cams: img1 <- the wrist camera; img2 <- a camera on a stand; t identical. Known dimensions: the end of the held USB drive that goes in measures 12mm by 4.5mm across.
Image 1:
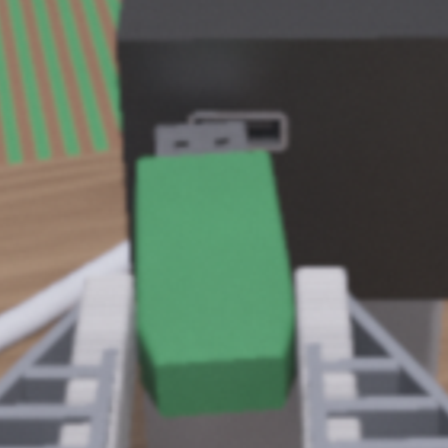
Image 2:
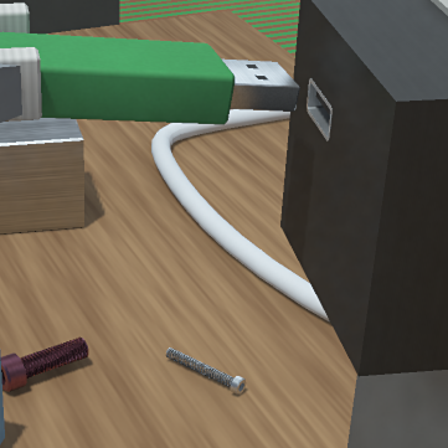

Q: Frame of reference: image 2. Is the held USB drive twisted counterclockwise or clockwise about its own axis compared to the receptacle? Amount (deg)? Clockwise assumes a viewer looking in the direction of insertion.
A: Counterclockwise, 1°
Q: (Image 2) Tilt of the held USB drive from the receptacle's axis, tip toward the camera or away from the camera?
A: Away
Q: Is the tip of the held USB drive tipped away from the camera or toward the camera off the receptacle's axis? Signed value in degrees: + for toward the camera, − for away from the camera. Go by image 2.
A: -6
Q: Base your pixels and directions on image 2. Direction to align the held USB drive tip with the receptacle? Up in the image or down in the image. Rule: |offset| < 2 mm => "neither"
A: Down
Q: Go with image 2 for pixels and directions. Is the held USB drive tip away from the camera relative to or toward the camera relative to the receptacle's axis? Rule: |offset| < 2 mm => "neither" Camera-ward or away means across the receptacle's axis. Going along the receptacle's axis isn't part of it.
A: Away
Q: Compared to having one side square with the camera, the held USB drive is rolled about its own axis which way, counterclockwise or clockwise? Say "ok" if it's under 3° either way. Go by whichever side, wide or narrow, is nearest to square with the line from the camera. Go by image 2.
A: Clockwise
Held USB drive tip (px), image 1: (200, 138)
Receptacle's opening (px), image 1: (237, 132)
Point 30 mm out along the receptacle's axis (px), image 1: (236, 274)
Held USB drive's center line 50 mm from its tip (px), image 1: (219, 366)
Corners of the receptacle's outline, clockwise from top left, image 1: (192, 118), (281, 117), (281, 146), (193, 147)
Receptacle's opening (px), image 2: (319, 109)
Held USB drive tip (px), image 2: (286, 86)
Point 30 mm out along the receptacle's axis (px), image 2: (140, 118)
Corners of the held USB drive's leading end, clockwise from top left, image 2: (277, 61), (300, 86), (295, 112), (272, 86)
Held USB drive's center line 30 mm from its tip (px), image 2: (112, 78)
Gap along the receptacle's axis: 4.5 mm
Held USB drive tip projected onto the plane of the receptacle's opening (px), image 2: (312, 85)
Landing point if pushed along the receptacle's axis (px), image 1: (201, 119)
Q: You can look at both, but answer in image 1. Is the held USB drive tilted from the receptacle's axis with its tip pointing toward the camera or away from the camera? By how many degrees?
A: Away, 7°
